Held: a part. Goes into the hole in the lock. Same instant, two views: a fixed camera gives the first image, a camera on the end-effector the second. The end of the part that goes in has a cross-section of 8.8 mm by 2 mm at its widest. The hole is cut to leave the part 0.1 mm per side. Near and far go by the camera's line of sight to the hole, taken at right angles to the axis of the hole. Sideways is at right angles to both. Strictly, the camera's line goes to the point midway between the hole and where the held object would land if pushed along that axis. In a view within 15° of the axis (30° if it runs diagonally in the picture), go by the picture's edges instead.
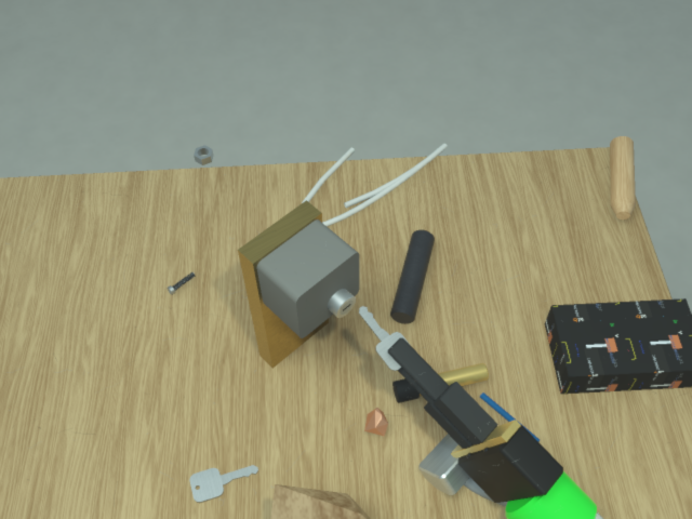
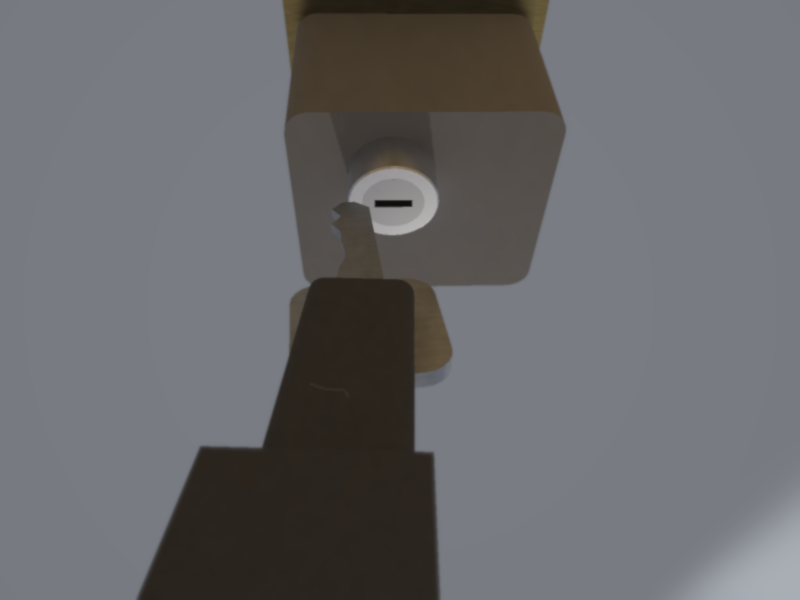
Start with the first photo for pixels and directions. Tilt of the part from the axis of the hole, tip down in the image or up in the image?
Up
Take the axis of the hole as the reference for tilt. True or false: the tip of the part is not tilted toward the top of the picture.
False
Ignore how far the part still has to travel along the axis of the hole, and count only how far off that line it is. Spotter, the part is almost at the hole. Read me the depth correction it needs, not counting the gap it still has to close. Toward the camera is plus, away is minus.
+8 mm
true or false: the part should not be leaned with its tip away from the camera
false
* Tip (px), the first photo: [360, 307]
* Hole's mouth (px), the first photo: [346, 307]
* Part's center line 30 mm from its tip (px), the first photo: [383, 336]
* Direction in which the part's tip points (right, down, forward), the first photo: [-0.60, -0.76, 0.25]
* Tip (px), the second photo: [348, 206]
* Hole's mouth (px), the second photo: [393, 203]
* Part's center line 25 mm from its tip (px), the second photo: [357, 266]
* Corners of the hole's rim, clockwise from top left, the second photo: [374, 199], [412, 199], [412, 207], [374, 207]
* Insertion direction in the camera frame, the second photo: [-0.04, -0.77, 0.63]
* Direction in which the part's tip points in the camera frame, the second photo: [-0.14, -0.59, 0.80]
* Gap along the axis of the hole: 6 mm
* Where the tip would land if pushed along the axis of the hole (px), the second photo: [348, 188]
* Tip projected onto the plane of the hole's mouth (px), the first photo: [355, 303]
